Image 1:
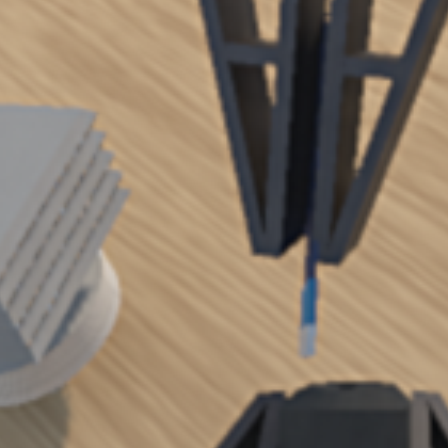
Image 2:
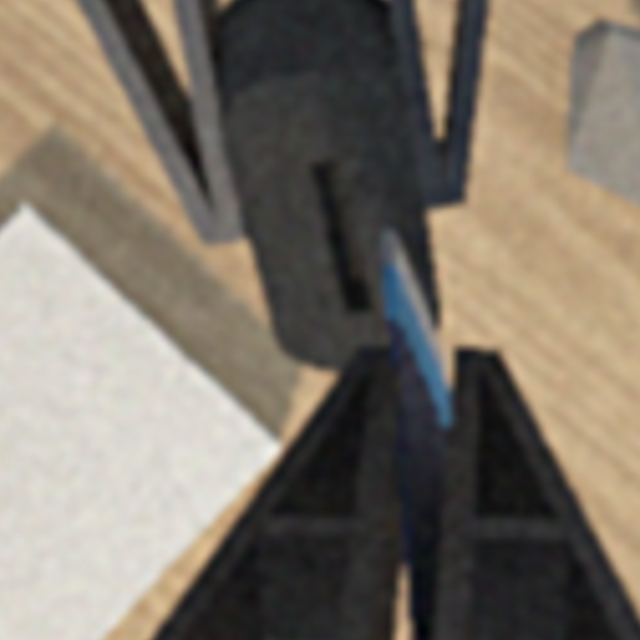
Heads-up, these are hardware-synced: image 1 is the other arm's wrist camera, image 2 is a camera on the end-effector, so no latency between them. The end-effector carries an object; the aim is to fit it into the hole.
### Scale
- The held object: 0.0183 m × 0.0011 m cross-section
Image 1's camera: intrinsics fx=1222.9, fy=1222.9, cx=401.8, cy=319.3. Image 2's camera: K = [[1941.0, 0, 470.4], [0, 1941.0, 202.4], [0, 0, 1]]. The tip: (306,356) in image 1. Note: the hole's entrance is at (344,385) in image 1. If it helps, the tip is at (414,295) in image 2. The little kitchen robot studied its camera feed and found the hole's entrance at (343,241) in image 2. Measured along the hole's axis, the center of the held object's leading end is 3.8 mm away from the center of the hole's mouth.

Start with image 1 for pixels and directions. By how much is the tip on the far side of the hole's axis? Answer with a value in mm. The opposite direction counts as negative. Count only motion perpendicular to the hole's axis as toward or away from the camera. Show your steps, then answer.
Image 1: tip at (306,356), hole at (344,385)
Image 2: tip at (414,295), hole at (343,241)
Let g be the gap along the axis, d the offset away from image 1's camera, and s the offset to the right in image 1
s ≈ -5.2 mm
In image 1 it looks 4.0 mm out along the axis: 1.0 g + 0.04 d = 4.0
In image 2 it looks 5.5 mm out along the axis: 0.71 g + 0.69 d + 0.11 s = 5.5
Solving: g = 3.8 mm, d = 4.9 mm
Answer: 4.9
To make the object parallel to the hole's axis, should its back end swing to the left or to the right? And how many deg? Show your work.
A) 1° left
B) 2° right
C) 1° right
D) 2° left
Tip at (306,356)
30 mm back along its center line: (316,139)
If it were straight, that would be at (306,137)
The difference has a component of 9.6 px to the right
At about 7.29 px/mm, that's 9.6 / 7.29 = 1.3 mm
Its back end leans asin(1.3 / 30) = 2° that way, so its tip points to the left
Answer: D
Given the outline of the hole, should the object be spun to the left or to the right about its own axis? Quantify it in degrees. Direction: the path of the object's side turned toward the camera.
left, 8°
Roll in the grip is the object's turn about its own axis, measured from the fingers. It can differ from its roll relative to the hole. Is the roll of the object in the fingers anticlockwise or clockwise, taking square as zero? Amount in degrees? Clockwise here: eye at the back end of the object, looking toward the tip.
anticlockwise, 13°
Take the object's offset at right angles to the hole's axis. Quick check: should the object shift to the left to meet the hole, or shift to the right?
It should shift to the right.
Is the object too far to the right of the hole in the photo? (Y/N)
N
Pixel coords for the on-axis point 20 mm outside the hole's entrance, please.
(345,235)
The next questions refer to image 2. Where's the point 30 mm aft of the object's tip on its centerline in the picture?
(436,580)
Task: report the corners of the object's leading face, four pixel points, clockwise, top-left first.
(380,231), (392,228), (446,355), (434,357)
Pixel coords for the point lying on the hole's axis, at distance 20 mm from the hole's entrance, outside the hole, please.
(360,413)
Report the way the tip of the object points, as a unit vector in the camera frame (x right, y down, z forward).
[-0.08, -0.72, 0.69]
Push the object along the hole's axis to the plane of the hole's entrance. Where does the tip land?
(410,265)
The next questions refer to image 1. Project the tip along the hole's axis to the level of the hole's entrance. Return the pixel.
(306,384)
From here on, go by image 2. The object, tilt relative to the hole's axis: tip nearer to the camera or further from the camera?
nearer
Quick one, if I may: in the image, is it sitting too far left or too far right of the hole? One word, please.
right
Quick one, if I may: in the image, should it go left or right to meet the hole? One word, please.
left
